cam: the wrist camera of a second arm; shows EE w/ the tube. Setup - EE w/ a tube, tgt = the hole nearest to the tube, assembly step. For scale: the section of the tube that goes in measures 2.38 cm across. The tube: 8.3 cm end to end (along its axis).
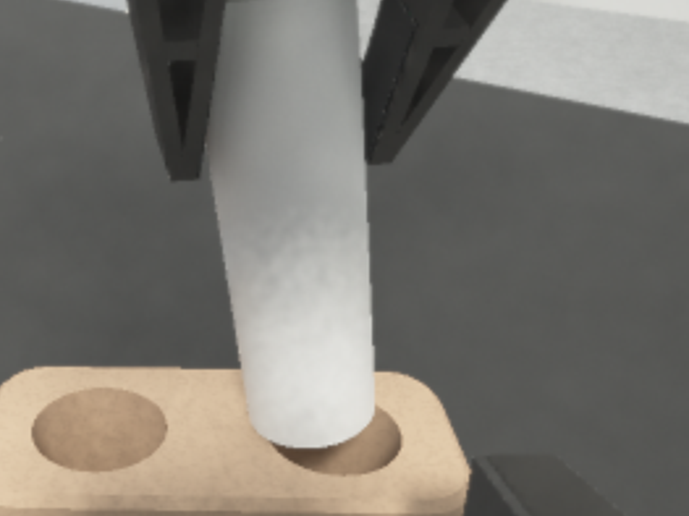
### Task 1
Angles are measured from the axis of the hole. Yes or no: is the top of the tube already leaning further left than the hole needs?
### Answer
yes

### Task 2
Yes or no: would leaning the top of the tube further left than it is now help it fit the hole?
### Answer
no

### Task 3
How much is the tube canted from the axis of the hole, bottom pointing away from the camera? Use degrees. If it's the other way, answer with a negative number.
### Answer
2.9

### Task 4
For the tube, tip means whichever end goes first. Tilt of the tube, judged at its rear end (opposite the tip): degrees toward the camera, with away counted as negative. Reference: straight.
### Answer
2.9°

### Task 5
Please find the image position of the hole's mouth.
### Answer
(332, 430)

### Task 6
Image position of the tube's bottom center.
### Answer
(311, 411)

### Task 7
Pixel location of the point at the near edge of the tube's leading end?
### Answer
(305, 447)

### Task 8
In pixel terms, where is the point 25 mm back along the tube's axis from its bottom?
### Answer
(299, 298)

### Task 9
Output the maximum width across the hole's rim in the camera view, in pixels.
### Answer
138

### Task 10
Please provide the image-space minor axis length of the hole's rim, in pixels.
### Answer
83

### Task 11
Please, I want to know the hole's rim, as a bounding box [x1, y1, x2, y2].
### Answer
[265, 391, 401, 475]

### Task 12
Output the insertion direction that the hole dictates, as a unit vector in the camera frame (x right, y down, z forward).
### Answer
[-0.01, 0.82, 0.57]

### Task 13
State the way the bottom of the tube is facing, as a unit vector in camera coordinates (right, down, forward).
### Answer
[0.18, 0.80, 0.57]

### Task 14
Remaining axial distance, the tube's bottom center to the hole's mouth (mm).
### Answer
3.3 mm

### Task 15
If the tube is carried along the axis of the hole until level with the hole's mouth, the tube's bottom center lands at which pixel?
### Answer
(309, 424)

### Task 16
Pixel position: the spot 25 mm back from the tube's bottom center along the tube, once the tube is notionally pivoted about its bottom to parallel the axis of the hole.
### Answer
(326, 296)
